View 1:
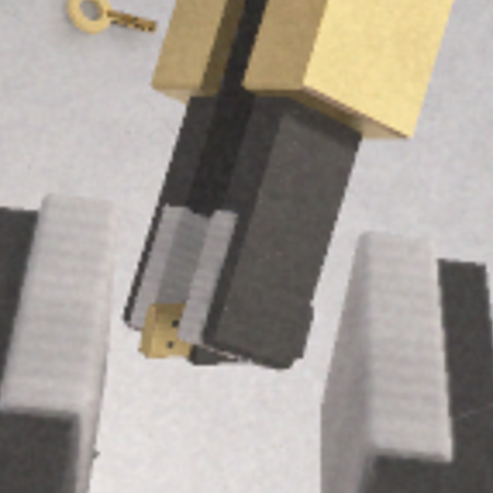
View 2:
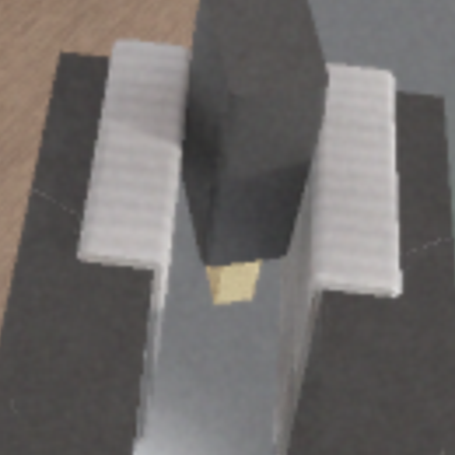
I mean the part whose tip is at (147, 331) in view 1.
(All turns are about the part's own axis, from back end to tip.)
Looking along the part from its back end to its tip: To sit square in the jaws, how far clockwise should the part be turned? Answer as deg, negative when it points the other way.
16

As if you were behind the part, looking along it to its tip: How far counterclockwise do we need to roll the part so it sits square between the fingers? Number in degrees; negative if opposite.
-16

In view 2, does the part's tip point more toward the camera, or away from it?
away

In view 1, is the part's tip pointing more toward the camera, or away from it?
toward
